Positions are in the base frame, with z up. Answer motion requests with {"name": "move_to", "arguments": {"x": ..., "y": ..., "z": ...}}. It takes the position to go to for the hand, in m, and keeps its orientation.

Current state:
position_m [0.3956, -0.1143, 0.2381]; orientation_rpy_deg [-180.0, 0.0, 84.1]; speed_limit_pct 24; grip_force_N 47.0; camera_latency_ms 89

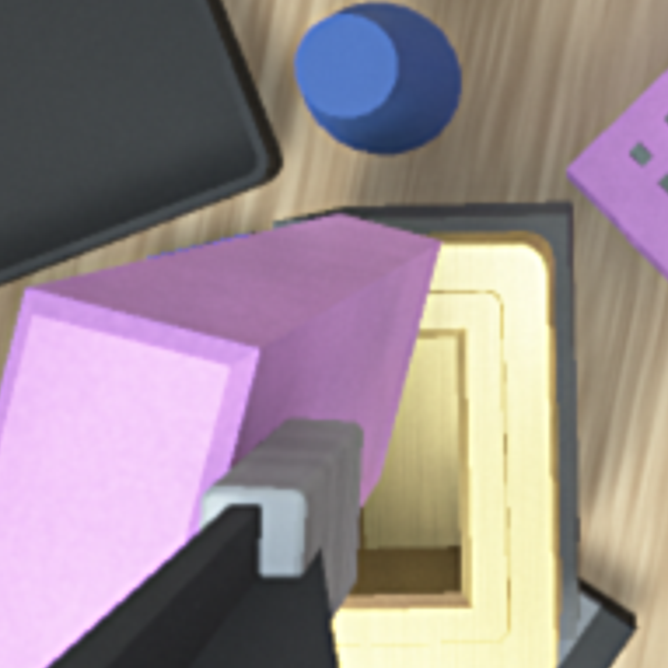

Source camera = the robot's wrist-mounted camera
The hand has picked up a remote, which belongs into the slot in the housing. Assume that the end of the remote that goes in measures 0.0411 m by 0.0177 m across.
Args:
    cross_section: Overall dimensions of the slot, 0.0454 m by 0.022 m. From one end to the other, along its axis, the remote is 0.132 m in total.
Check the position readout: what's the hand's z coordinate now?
0.2381
